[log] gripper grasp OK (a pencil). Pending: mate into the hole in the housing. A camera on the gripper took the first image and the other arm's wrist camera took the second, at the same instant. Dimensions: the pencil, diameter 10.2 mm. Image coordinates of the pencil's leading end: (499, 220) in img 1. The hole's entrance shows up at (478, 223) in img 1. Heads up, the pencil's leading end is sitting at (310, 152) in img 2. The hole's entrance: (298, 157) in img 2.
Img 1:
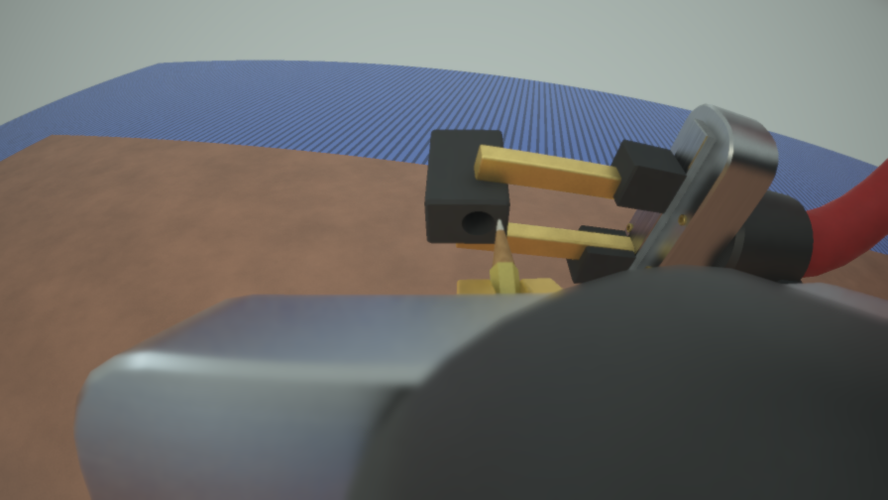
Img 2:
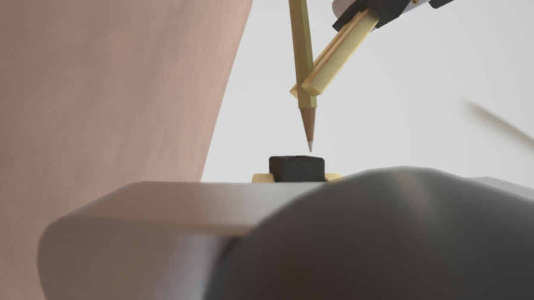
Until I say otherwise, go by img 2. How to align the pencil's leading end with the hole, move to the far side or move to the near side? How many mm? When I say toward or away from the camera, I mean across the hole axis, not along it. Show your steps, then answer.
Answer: Img 2: leading end at (310, 152), hole at (298, 157)
Img 1: leading end at (499, 220), hole at (478, 223)
Let g be the gap along the axis, d the offset away from img 2's camera, and s the offset to the right in img 2
s ≈ 6.7 mm
In img 2 it looks 2.5 mm out along the axis: 1.0 g + 0.06 d = 2.5
In img 1 it looks 8.1 mm across the axis (right is positive): -0.93 d + 0.38 s = 8.1
Solving: g = 2.9 mm, d = -6.0 mm
So: far side, 6.0 mm

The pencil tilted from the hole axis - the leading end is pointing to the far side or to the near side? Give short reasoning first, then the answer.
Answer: If it were straight, the pencil would be seen about 88° from end-on
It's seen about 85° from end-on
Its back end leans 88 - 85 = 3° to the near side, so its leading end points to the far side
So: far side

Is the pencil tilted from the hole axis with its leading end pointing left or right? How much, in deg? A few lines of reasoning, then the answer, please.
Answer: Leading end at (310, 152)
50 mm back along its center line: (303, 59)
If it were straight, that would be at (308, 60)
The difference has a component of 4.8 px left
At about 1.85 px/mm, that's 4.8 / 1.85 = 2.6 mm
Its back end leans asin(2.6 / 50) = 3° that way, so its leading end points right
So: right, 3°

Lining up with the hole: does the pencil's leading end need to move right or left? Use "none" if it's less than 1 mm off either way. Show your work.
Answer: Leading end at (310, 152), hole at (298, 157)
Gap along the axis ≈ 2.9 mm
Pushed straight in, it lands at (310, 157)
Its miss has a component of 12.3 px right
Scale that way ≈ 1.84 px/mm
Offset = 12.3 / 1.84 = 6.7 mm
So: left
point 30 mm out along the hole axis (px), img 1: (479, 282)
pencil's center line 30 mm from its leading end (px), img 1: (505, 285)
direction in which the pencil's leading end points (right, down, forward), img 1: [0.01, -0.78, 0.63]
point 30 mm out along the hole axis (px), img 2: (297, 103)
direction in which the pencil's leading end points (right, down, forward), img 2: [0.07, 0.99, 0.07]
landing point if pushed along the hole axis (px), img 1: (498, 215)

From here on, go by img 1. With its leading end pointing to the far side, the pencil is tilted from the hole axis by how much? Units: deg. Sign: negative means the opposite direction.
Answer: -4

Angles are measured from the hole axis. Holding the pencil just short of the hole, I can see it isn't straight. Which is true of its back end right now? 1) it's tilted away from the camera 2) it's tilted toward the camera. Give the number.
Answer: 1
